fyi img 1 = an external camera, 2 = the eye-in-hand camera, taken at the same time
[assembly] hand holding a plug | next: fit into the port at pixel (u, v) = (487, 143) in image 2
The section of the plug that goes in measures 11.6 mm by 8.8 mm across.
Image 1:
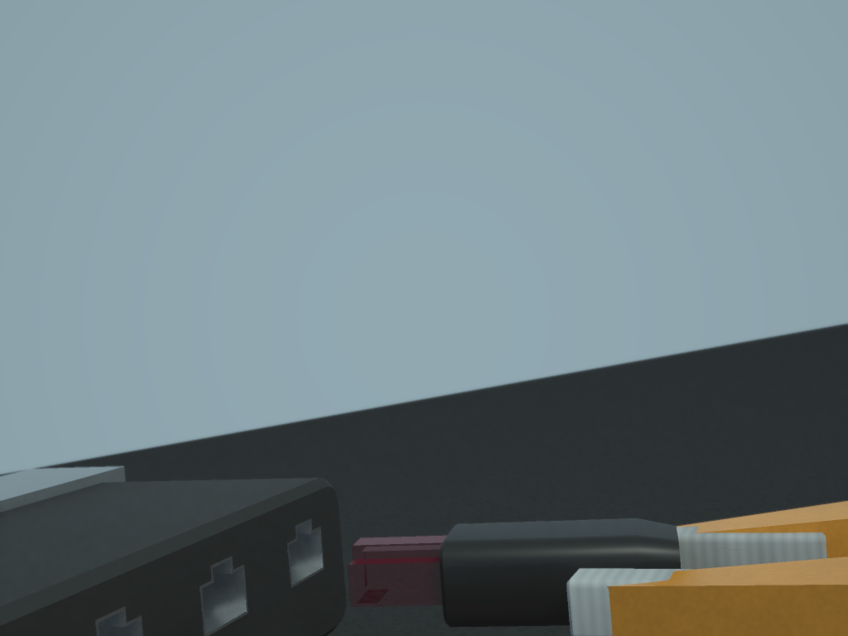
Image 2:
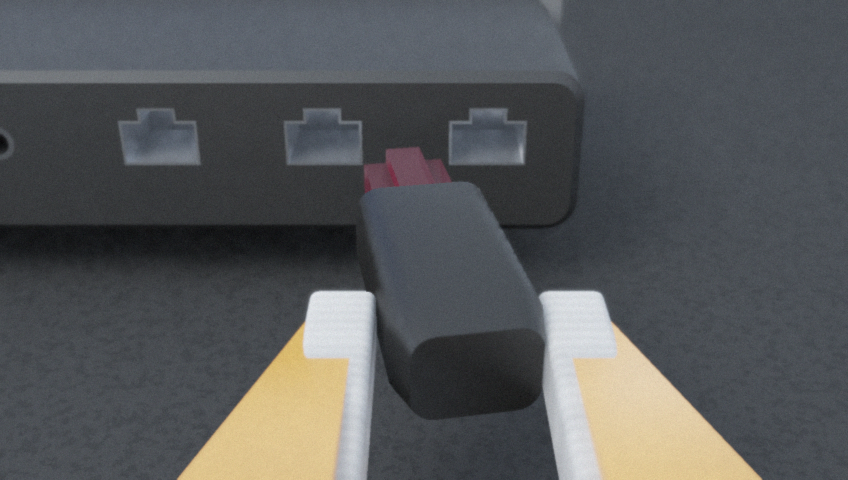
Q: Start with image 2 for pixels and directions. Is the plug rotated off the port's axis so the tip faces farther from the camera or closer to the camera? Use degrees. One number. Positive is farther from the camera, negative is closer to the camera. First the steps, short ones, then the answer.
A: If it were straight, the plug would be seen about 24° from end-on
It's seen about 26° from end-on
Its tail end leans 26 - 24 = 2° farther from the camera, so its tip points closer to the camera
Answer: -2
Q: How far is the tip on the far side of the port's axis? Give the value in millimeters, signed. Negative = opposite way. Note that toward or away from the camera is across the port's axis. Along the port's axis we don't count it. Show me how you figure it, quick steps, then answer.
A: Image 2: tip at [402, 181], port at [487, 143]
Image 1: tip at [357, 575], port at [306, 556]
Let g be the gap along the axis, d the offset away from image 2's camera, and s the offset to the right in image 2
s ≈ -13.8 mm
In image 2 it looks 3.6 mm out along the axis: 0.38 g + 0.92 d + 0.1 s = 3.6
In image 1 it looks 8.3 mm out along the axis: 0.89 g + 0.14 d + 0.44 s = 8.3
Solving: g = 16.4 mm, d = -1.3 mm
Answer: -1.3
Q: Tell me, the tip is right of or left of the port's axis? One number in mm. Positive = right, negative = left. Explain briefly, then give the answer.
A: Tip at [402, 181], port at [487, 143]
Gap along the axis ≈ 16.4 mm
Pushed straight in, it lands at [404, 140]
Its miss has a component of 82.8 px left
Scale that way ≈ 6.01 px/mm
Offset = 82.8 / 6.01 = 13.8 mm
Answer: -13.8
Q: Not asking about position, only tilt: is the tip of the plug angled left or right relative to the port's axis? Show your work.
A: Tip at [402, 181]
50 mm back along its center line: [477, 374]
If it were straight, that would be at [393, 374]
The difference has a component of 83.4 px right
At about 9.37 px/mm, that's 83.4 / 9.37 = 8.9 mm
Its tail end leans asin(8.9 / 50) = 10° that way, so its tip points left
Answer: left
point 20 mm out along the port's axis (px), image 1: [411, 557]
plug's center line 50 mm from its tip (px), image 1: [678, 568]
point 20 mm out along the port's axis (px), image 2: [495, 193]
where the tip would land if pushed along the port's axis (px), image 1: [267, 574]
